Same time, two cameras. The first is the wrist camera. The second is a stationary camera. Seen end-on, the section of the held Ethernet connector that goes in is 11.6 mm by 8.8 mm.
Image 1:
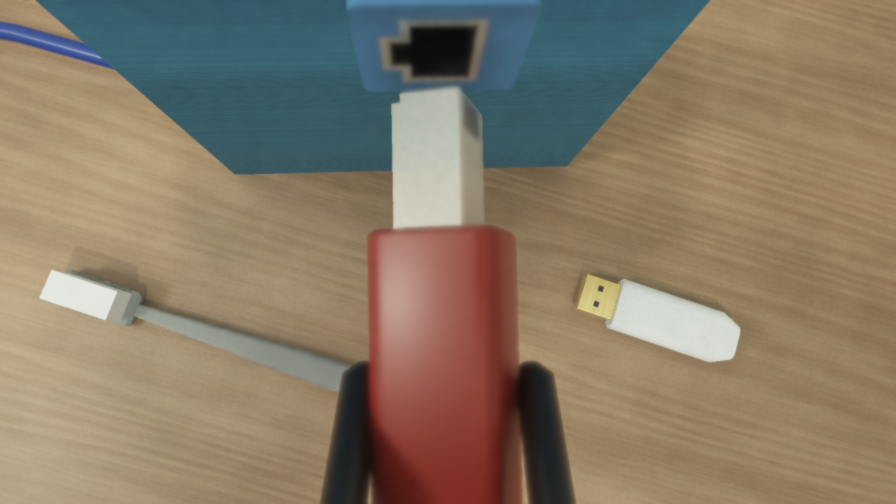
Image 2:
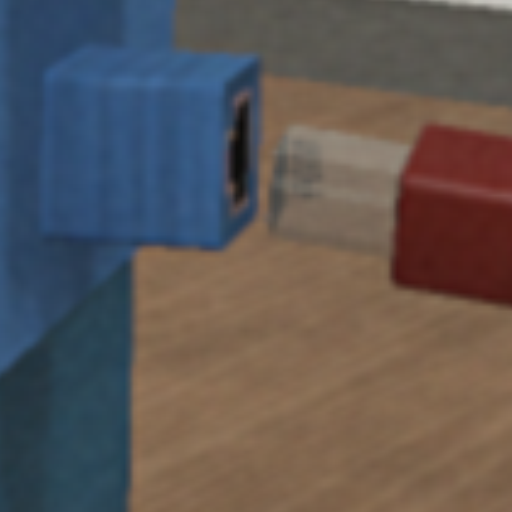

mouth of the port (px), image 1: (441, 53)
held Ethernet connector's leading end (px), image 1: (443, 103)
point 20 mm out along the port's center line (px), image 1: (448, 228)
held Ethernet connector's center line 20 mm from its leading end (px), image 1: (447, 275)
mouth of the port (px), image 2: (241, 152)
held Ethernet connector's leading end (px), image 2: (279, 180)
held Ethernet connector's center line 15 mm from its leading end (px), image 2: (406, 203)
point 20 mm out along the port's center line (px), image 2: (412, 163)
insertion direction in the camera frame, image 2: [-0.99, -0.06, 0.11]
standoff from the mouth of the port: 4.6 mm
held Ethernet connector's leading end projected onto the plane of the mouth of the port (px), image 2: (240, 178)
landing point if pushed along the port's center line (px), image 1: (441, 66)

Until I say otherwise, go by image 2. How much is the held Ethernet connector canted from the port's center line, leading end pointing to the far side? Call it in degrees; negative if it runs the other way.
-0.6

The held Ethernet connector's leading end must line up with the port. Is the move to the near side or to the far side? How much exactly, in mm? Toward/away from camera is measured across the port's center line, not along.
0.8 mm to the near side

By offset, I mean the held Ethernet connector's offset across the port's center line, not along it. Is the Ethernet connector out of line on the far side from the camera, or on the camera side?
On the far side from the camera, 0.8 mm.

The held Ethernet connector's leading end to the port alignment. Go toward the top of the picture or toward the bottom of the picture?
up

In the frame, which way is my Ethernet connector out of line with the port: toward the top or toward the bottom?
bottom

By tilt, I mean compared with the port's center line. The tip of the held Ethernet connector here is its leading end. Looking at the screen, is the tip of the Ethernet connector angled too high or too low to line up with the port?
Too high

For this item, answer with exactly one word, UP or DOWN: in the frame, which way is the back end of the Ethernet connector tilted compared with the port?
DOWN

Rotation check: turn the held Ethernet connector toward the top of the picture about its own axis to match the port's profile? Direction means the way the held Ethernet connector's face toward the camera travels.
yes
